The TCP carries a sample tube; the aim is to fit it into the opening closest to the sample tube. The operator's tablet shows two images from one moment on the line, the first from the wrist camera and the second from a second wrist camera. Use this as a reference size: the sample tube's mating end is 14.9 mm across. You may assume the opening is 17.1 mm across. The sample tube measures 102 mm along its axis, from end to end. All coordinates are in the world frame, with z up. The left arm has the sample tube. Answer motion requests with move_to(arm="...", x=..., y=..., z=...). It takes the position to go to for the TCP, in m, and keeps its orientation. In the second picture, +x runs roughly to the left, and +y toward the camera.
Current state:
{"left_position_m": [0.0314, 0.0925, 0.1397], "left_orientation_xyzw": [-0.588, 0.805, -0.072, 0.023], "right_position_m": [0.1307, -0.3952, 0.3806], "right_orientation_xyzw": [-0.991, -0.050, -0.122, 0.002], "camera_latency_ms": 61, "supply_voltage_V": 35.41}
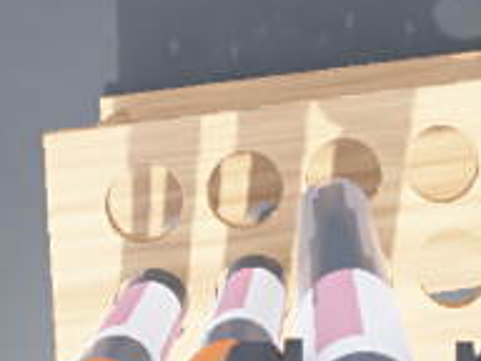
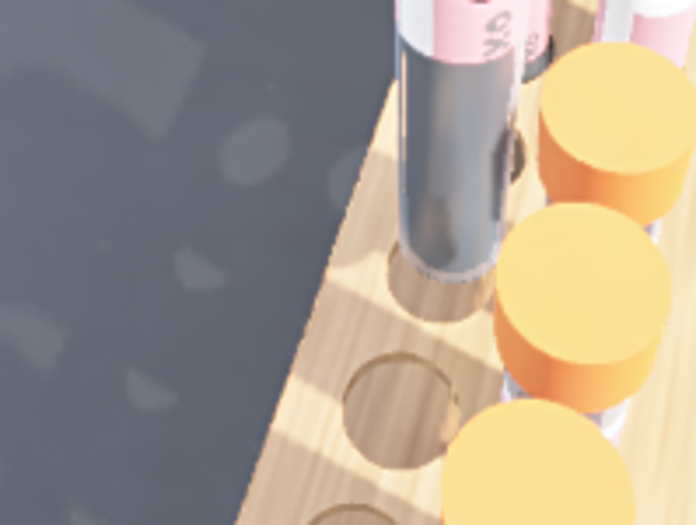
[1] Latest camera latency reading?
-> 61 ms

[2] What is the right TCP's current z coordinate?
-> 0.3806
